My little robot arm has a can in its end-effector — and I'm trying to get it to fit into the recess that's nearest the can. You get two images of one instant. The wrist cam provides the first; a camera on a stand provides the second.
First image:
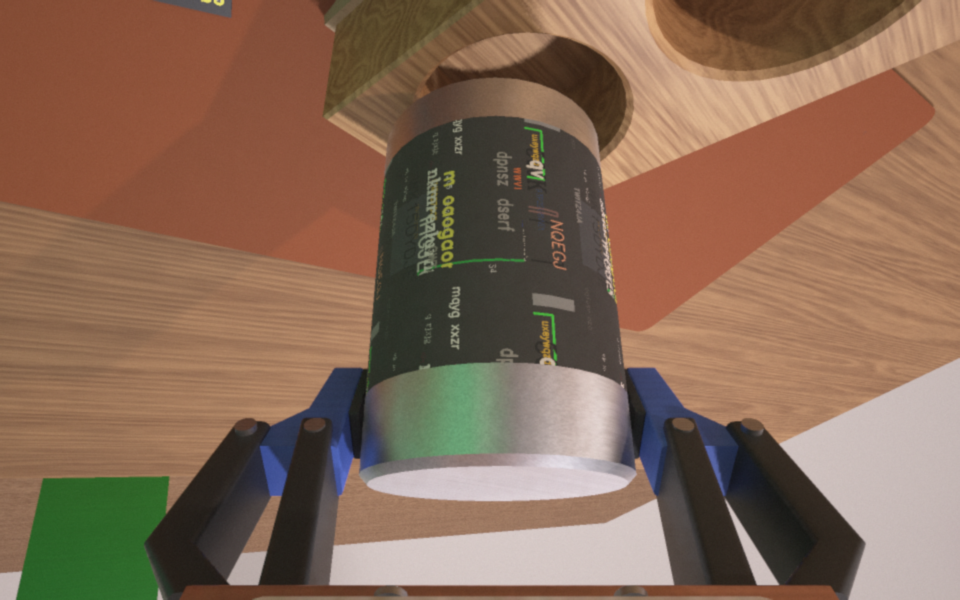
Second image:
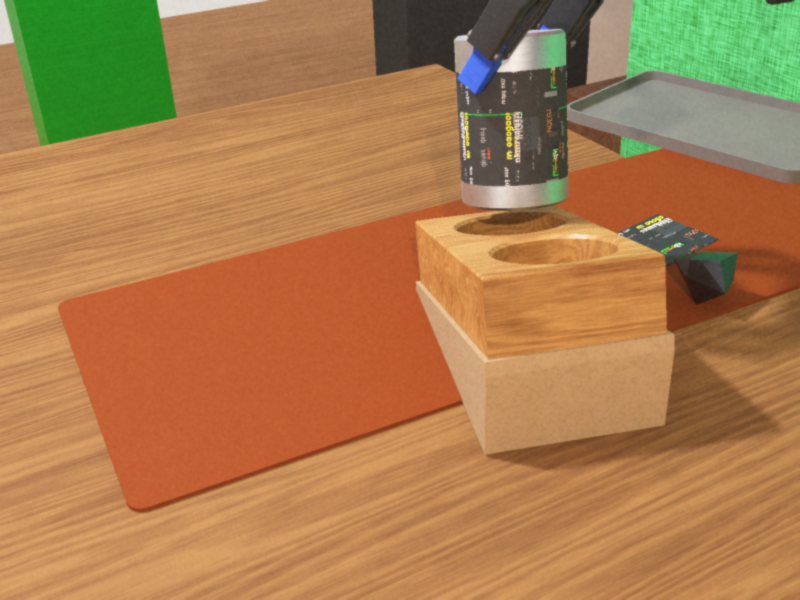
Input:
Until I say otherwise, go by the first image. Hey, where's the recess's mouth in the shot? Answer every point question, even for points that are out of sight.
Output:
(520, 123)
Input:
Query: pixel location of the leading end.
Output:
(491, 154)
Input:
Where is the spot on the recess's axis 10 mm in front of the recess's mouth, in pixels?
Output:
(521, 148)
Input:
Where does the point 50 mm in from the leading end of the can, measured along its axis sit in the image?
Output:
(494, 299)
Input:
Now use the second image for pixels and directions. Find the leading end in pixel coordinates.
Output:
(515, 200)
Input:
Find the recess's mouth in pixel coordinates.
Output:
(510, 223)
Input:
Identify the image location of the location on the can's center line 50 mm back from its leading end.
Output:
(512, 118)
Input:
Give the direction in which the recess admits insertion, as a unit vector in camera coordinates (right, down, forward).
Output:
[0.09, 0.96, 0.26]
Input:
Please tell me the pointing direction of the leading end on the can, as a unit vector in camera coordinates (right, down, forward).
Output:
[0.07, 0.96, 0.29]
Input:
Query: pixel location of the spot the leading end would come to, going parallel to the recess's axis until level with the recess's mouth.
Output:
(516, 220)
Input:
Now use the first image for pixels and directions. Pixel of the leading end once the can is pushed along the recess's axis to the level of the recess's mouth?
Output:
(492, 123)
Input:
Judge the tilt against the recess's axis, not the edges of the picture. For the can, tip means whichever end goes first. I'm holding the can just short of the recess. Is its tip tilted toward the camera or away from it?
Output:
Away from the camera.
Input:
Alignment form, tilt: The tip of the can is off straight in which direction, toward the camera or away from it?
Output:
The tip is off straight by 2° away from the camera.
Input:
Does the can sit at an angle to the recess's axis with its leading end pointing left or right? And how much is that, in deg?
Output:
left, 1°
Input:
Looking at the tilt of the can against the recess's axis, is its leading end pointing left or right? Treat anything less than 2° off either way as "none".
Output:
none
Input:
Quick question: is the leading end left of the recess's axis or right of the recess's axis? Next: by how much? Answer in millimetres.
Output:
left, 9 mm
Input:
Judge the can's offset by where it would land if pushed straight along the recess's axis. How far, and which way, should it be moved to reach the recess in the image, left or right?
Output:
9 mm right
